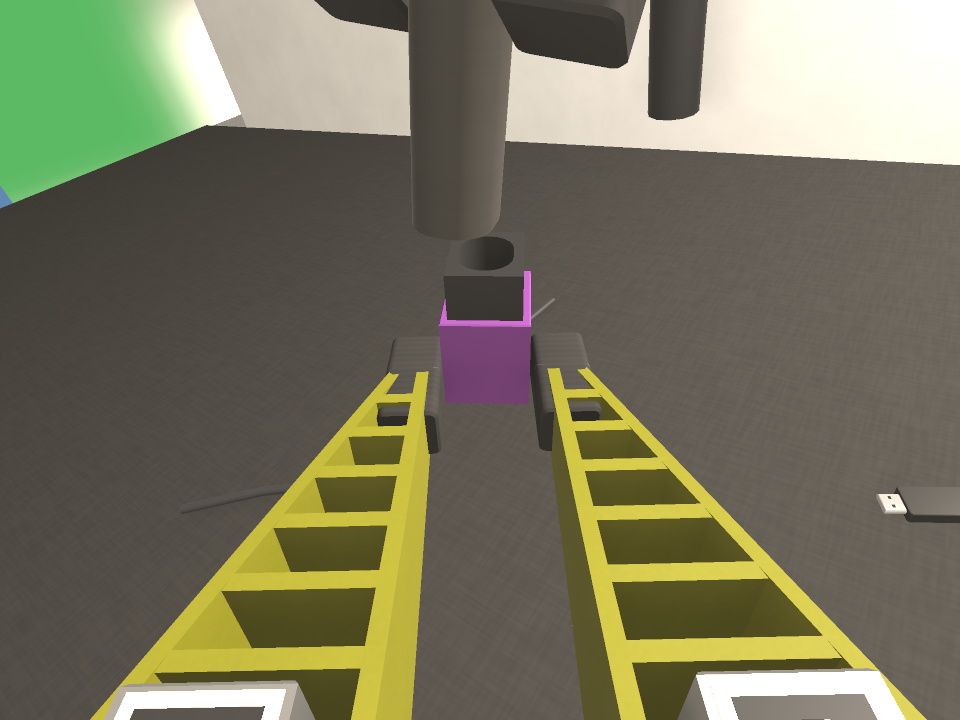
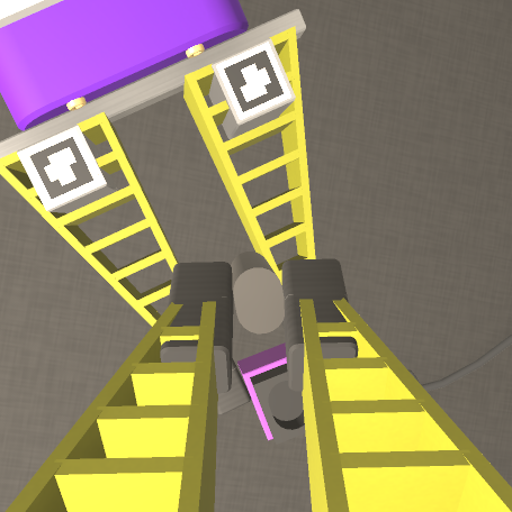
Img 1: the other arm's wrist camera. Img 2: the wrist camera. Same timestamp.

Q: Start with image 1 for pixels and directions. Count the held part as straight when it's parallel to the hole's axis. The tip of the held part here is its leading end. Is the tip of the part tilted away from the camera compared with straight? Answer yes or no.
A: no

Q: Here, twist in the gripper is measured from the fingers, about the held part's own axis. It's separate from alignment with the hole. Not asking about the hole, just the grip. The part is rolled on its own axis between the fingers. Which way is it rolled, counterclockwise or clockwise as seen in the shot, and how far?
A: Counterclockwise, 8.2°

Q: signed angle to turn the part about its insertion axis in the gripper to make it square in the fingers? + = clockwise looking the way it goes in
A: +8.2°

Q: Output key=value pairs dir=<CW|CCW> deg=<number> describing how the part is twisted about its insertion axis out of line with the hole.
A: dir=CW deg=10.5

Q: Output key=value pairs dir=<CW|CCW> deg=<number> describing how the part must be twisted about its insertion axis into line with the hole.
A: dir=CCW deg=10.5

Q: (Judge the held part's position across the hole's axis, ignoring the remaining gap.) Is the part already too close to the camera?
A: Yes

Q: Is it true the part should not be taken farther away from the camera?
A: No

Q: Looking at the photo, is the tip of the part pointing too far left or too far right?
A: It's pointing too far left.

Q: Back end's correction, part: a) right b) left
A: b

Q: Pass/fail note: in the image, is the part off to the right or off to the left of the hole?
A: Off to the left
